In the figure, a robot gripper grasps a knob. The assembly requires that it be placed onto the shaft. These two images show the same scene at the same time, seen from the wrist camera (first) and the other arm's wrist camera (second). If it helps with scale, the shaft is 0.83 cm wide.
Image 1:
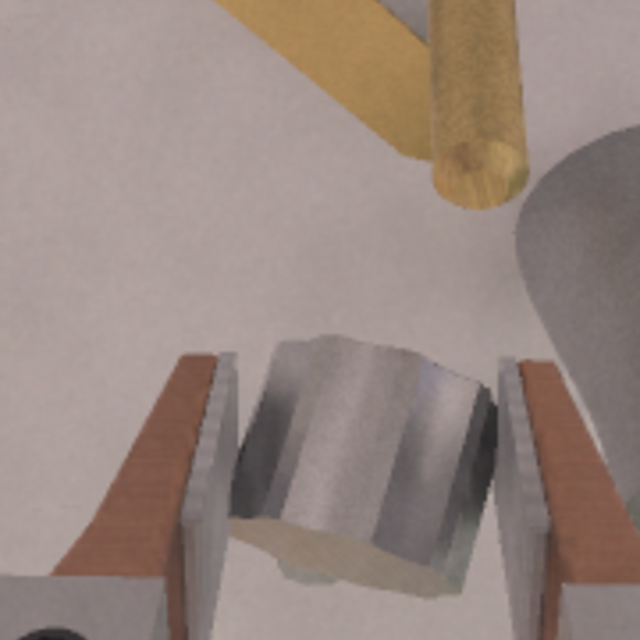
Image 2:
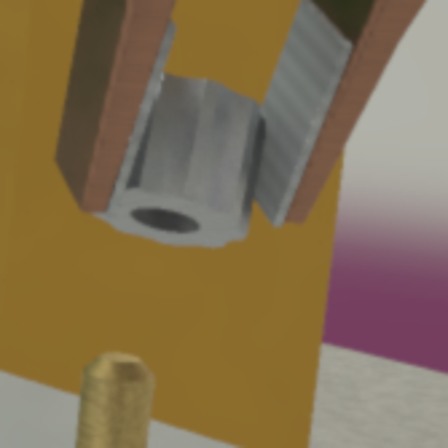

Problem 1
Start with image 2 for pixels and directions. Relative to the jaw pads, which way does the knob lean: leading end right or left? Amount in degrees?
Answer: Left, 15°
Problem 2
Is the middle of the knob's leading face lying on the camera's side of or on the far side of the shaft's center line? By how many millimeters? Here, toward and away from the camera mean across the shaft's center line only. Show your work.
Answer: Image 2: leading end at (165, 220), shaft at (120, 357)
Image 1: leading end at (390, 383), shaft at (481, 190)
Let g be the gap along the axis, d the offset away from image 2's camera, and s the offset to the right in image 2
s ≈ 3.5 mm
In image 2 it looks 16.8 mm out along the axis: 0.98 g + 0.21 d = 16.8
In image 1 it looks -8.1 mm across the axis (right is positive): -0.53 d - 0.85 s = -8.1
Solving: g = 15.1 mm, d = 9.7 mm
Final answer: Far side, 9.7 mm
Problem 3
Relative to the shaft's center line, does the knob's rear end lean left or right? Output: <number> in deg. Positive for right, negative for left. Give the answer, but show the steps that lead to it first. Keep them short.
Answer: Leading end at (165, 220)
10 mm back along its center line: (180, 143)
If it were straight, that would be at (174, 137)
The difference has a component of 7.9 px right
At about 8.34 px/mm, that's 7.9 / 8.34 = 0.9 mm
Its rear end leans asin(0.9 / 10) = 5° that way, so its leading end points left
Final answer: 5
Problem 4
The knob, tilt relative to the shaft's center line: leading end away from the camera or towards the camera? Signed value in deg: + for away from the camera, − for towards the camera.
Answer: -24
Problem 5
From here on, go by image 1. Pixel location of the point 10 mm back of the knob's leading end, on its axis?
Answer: (355, 500)
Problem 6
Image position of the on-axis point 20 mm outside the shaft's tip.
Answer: (490, 380)
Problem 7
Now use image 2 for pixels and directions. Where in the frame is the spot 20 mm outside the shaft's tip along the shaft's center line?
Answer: (138, 183)
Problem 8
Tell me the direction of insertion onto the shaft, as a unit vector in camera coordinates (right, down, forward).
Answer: [-0.10, 0.99, 0.12]
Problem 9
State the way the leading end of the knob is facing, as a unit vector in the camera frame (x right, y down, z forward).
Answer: [-0.20, 0.94, -0.29]
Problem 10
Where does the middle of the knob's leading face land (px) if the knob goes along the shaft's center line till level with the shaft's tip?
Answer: (152, 343)
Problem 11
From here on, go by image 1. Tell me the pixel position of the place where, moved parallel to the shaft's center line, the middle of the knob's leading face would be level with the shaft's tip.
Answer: (391, 246)
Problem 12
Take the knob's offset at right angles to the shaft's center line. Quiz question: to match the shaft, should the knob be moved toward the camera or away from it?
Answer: Toward it
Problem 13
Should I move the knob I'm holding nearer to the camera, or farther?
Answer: I should move it nearer.
